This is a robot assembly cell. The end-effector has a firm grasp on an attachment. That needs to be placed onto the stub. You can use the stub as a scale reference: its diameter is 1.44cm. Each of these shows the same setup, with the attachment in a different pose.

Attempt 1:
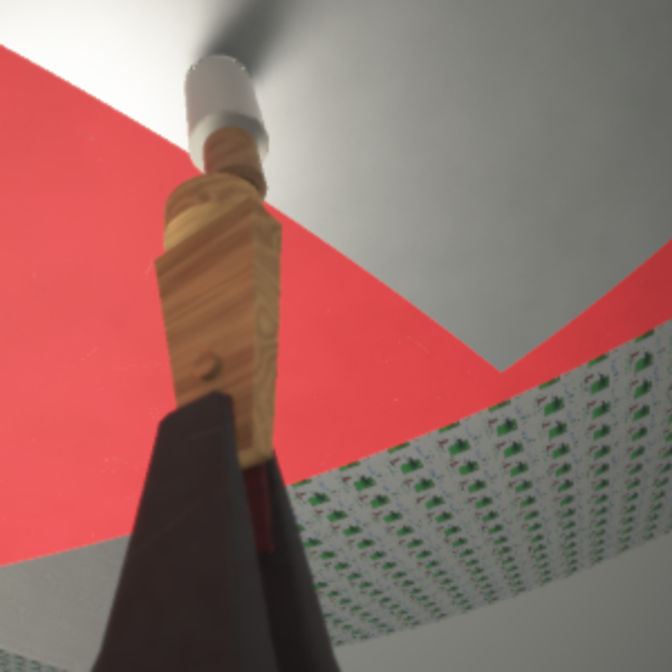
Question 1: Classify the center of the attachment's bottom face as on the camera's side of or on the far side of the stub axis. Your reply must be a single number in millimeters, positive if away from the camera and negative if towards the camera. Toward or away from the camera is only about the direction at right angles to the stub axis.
0.1
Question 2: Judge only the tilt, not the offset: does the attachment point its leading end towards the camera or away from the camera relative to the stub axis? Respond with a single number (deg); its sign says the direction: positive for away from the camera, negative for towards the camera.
-6

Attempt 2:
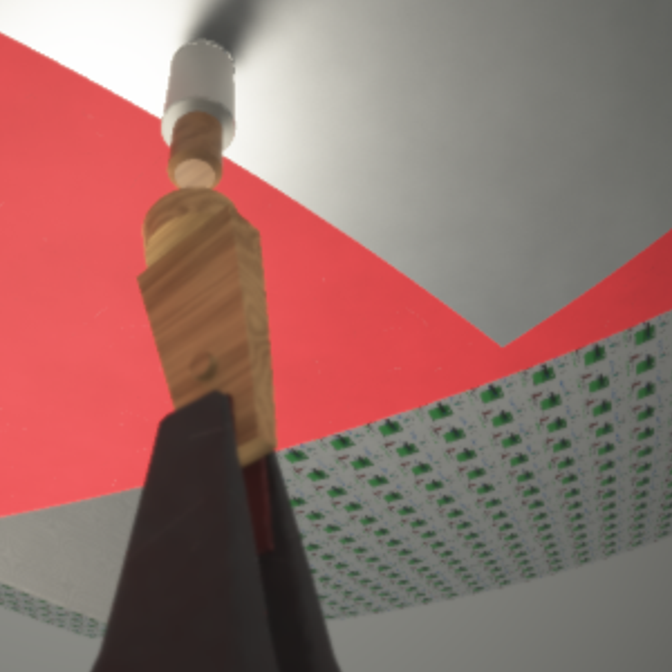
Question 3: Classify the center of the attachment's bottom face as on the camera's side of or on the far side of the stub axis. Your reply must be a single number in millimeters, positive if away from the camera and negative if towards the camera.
-0.1
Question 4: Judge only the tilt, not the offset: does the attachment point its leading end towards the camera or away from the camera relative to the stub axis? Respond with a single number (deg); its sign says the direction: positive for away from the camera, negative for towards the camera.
3

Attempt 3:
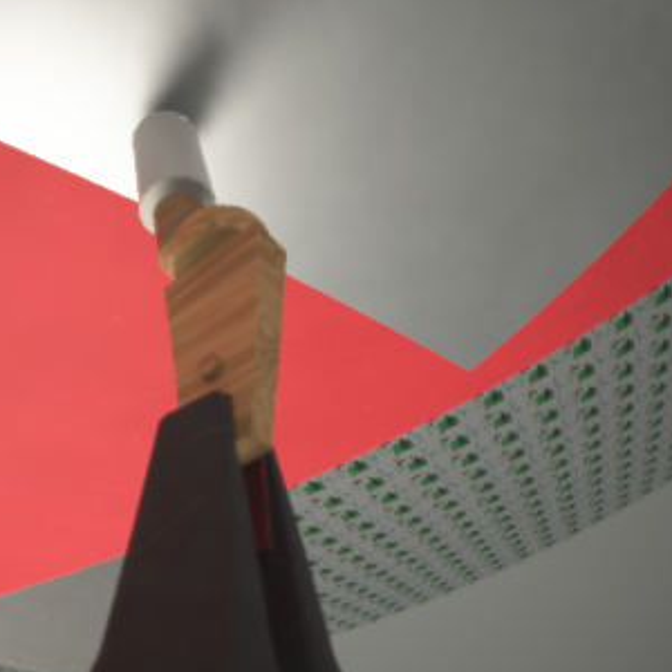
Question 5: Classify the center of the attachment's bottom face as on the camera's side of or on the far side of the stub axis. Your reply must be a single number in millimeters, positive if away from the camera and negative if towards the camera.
-4.8
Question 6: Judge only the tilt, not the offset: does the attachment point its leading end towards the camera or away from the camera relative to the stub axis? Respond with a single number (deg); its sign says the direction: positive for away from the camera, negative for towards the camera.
6

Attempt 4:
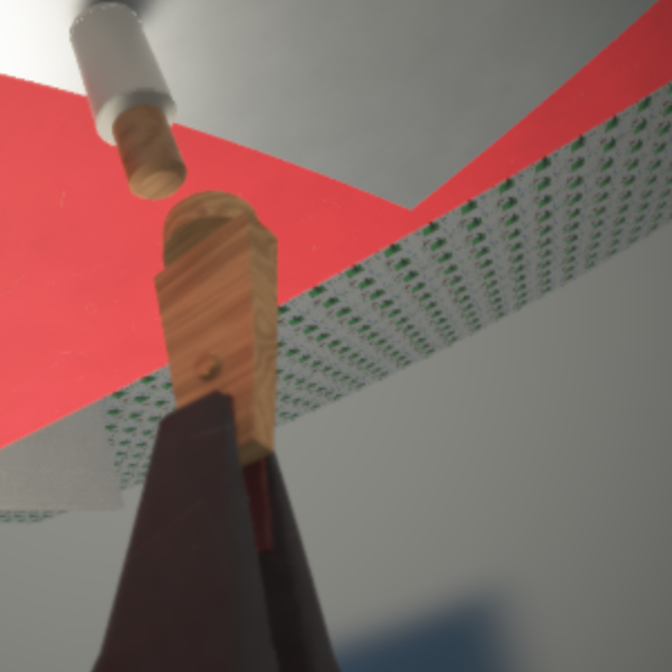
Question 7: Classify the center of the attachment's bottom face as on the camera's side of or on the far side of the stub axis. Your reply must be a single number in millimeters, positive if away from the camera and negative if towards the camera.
6.3
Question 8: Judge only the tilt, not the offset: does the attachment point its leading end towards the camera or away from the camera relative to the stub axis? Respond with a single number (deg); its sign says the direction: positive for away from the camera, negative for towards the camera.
22
